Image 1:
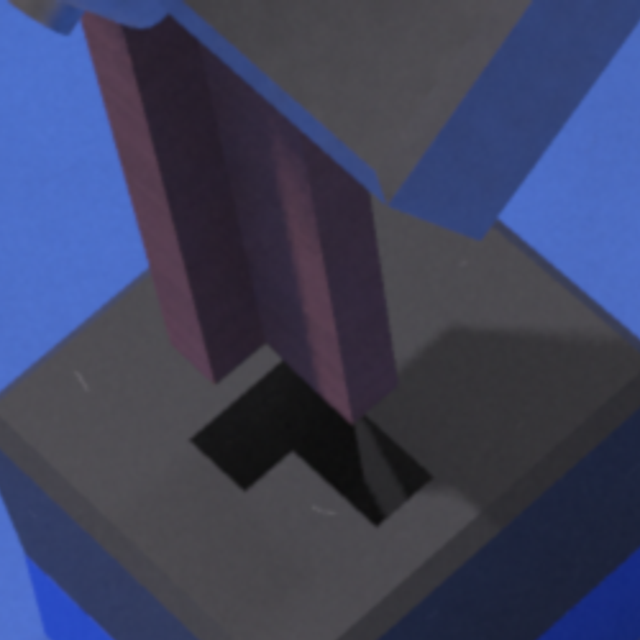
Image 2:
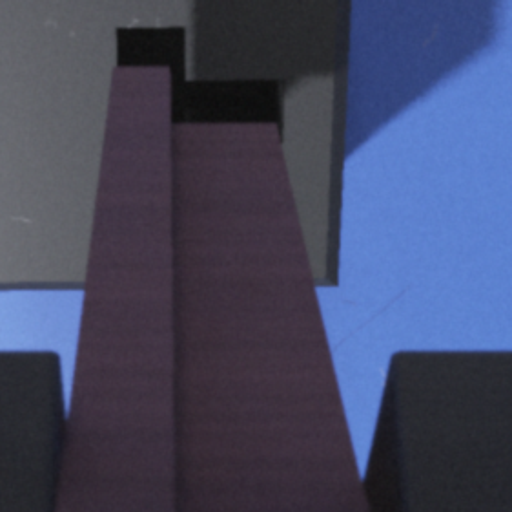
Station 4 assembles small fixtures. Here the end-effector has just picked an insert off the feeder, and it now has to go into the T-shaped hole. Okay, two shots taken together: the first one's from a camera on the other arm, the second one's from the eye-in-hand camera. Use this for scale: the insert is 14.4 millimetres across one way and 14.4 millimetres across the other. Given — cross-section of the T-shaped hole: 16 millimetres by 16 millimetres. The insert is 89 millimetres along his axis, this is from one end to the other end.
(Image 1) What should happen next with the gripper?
Move the insert 0.1 cm to the near side. Then guide it straight in.
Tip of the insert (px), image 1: (310, 351)
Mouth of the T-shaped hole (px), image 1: (334, 438)
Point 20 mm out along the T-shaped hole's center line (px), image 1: (306, 294)
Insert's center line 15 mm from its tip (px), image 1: (287, 233)
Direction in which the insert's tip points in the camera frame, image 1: [0.08, 0.35, 0.93]
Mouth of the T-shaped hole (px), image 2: (201, 112)
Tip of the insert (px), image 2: (194, 146)
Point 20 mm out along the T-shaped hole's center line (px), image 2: (206, 172)
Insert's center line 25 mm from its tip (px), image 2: (200, 236)
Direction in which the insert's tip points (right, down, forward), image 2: [0.00, -0.50, 0.87]
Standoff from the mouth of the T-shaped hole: 1.2 cm
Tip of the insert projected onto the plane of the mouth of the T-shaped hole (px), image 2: (192, 113)
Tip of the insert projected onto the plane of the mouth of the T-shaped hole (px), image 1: (326, 431)
